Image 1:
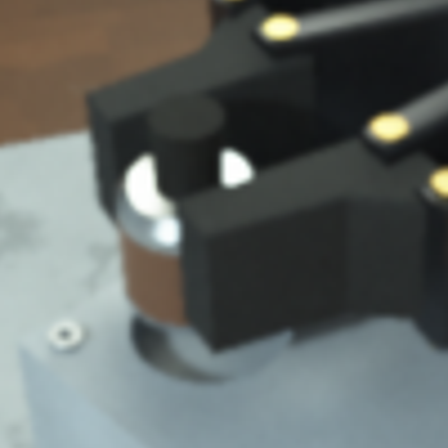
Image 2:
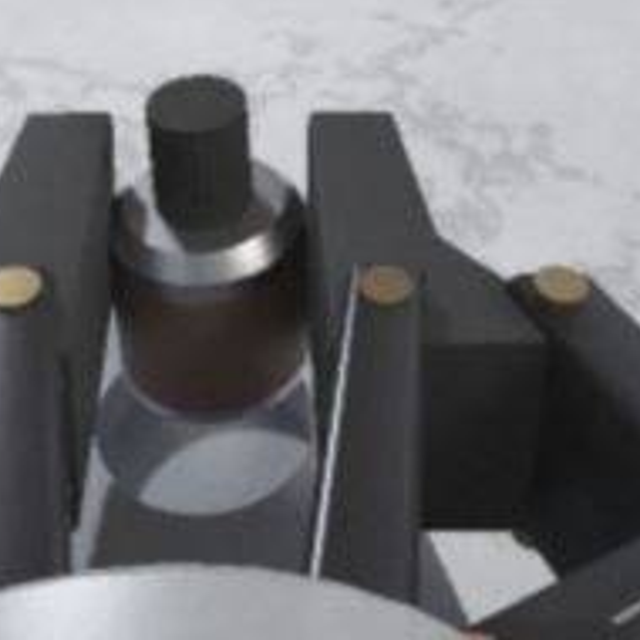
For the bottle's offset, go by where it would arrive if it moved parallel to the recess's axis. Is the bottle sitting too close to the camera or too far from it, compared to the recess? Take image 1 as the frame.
Too far
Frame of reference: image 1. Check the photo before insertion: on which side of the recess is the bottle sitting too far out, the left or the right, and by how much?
The left, 2.1 mm
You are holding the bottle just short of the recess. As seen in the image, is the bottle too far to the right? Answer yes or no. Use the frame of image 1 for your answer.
No
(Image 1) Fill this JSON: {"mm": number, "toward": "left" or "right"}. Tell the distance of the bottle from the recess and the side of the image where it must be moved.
{"mm": 2.1, "toward": "right"}
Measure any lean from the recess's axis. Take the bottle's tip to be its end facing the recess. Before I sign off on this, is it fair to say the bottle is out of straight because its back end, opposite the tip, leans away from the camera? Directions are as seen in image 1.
No
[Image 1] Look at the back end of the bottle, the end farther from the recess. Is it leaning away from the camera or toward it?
Toward it
